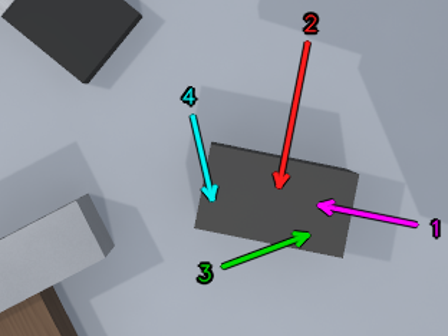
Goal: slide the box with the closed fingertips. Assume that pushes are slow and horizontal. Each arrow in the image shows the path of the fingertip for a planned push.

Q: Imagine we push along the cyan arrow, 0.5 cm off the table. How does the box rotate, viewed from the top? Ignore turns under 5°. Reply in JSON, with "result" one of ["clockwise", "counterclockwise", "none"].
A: {"result": "counterclockwise"}
